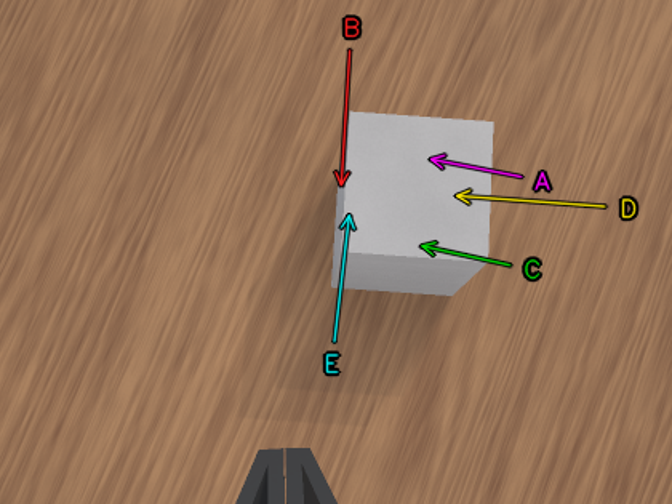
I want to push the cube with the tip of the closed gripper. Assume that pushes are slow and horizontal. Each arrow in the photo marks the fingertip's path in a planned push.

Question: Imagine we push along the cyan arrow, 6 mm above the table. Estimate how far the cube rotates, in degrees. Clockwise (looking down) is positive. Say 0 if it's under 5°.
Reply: 39
